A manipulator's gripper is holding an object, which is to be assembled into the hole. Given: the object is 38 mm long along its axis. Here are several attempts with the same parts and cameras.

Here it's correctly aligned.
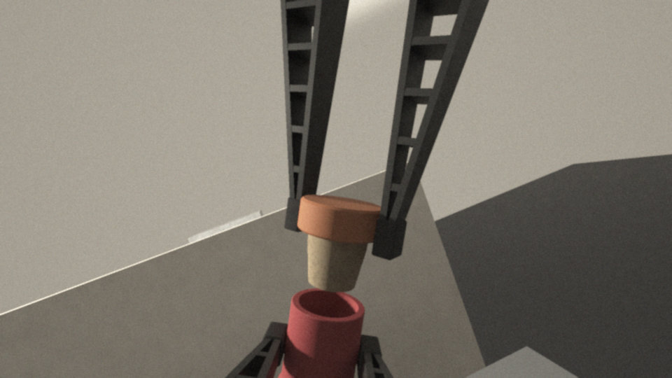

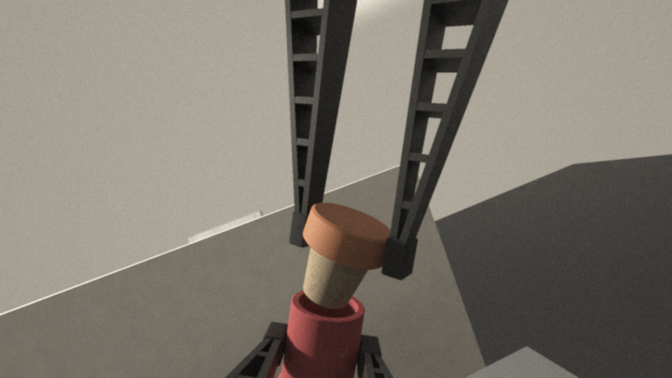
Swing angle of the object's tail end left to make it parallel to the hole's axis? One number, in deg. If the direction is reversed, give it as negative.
11

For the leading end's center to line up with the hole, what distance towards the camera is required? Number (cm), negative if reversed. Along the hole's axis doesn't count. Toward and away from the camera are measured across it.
-0.2

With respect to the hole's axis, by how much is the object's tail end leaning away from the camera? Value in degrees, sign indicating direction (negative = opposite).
-6
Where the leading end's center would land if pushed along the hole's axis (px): [324, 304]

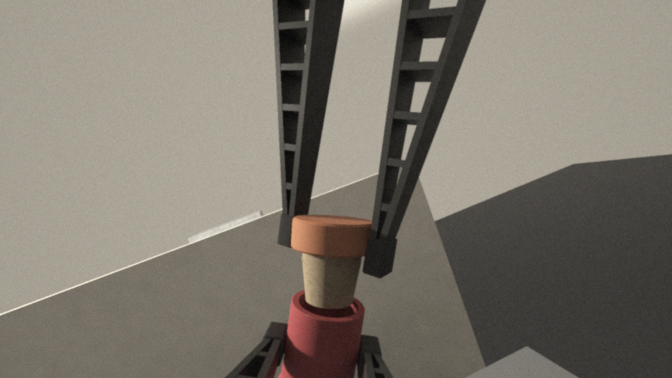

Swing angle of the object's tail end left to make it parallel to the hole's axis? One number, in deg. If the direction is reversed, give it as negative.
-5

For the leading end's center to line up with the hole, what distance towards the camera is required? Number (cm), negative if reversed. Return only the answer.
0.0

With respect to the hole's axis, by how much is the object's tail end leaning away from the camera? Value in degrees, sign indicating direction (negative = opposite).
4
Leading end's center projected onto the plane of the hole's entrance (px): [328, 302]
